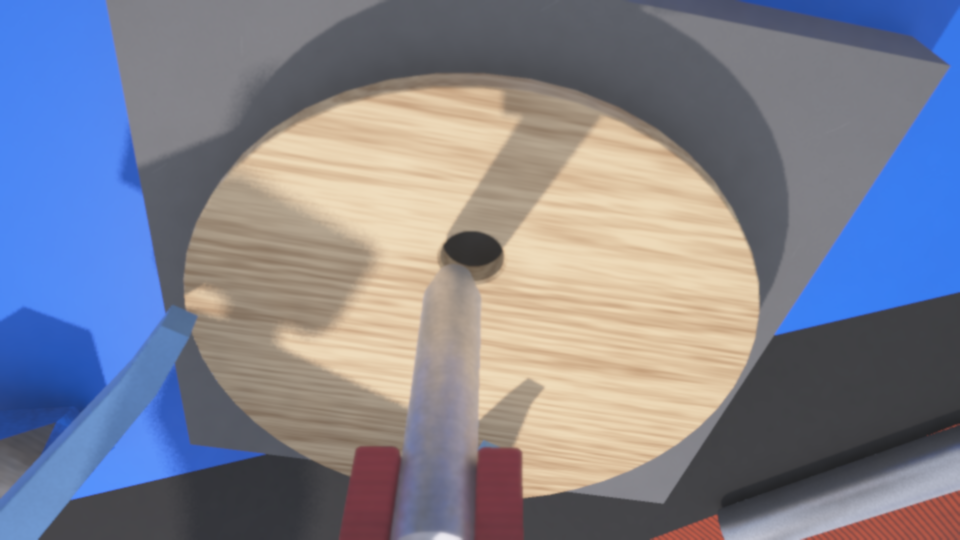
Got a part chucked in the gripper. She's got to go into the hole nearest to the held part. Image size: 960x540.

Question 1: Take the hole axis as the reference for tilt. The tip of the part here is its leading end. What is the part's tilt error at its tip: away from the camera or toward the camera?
The tip is off by 2° away from the camera.

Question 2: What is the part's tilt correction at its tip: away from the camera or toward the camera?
The tip needs 2° toward the camera.

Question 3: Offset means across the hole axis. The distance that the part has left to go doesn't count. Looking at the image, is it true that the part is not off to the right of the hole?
Yes

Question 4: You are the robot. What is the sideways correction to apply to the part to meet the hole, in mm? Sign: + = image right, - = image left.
+4 mm

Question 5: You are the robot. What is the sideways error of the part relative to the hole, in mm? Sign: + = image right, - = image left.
-4 mm

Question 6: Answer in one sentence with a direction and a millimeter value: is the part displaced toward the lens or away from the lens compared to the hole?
It is displaced 4 mm away from the lens.

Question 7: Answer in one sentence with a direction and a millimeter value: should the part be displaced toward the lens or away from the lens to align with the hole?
It should be displaced 4 mm toward the lens.

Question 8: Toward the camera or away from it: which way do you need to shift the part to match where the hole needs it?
Toward
